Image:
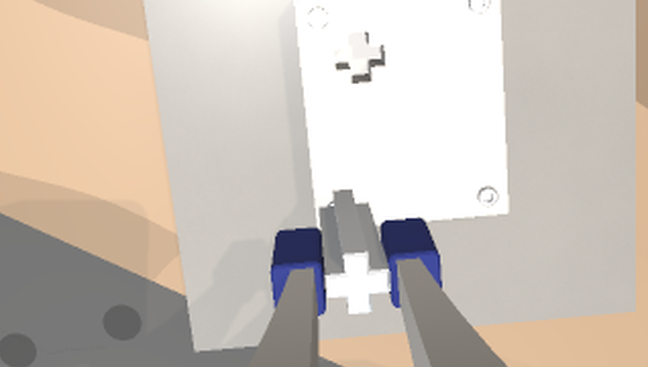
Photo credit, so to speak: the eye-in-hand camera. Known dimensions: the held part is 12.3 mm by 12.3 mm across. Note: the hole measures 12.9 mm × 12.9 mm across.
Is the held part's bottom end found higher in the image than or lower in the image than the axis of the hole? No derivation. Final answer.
Lower

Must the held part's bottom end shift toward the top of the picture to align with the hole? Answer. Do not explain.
Yes
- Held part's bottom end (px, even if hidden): (344, 213)
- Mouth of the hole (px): (359, 57)
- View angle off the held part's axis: 17°
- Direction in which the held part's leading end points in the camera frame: [-0.04, -0.25, 0.97]

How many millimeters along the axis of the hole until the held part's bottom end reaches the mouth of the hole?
Can't tell exactly when looking along the axis: probably 0 to 23 mm. A look from the side would help.
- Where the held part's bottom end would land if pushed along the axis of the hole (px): (341, 192)
